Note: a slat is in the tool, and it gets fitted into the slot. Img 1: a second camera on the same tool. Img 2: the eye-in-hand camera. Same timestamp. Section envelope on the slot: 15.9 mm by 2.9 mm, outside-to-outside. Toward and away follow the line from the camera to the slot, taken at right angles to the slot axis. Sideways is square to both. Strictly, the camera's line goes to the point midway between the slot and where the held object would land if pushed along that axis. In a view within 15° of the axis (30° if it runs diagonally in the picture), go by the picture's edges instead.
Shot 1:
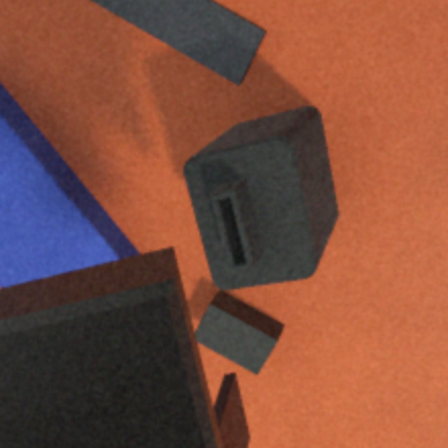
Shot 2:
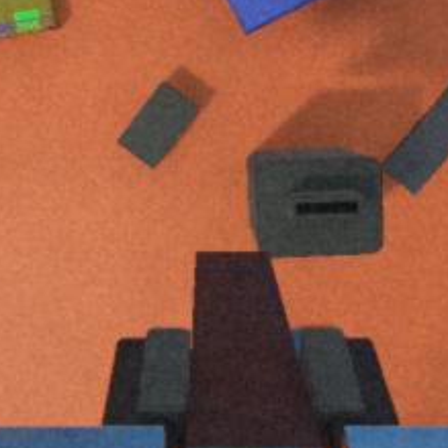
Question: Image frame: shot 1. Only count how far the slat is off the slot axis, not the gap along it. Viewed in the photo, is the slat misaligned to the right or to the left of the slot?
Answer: Right

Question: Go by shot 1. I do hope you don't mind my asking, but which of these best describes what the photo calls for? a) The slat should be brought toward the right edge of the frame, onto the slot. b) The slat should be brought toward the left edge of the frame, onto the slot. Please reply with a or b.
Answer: b

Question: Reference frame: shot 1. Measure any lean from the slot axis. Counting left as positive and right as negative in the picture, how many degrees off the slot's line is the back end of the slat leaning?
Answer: -5°

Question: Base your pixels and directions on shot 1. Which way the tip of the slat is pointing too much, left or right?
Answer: It points too much to the left.

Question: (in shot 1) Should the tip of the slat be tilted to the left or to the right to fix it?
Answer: The tip should be tilted to the right.

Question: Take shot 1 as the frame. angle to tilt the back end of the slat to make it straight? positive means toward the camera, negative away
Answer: -4°

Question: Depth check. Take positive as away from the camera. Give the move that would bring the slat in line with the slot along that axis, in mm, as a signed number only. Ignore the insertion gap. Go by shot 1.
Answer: -16.9

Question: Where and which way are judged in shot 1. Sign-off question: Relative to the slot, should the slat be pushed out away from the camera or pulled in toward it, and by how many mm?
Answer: In toward the camera, 16.9 mm

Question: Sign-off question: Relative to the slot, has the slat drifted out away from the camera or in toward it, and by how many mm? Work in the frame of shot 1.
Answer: Out away from the camera, 16.9 mm
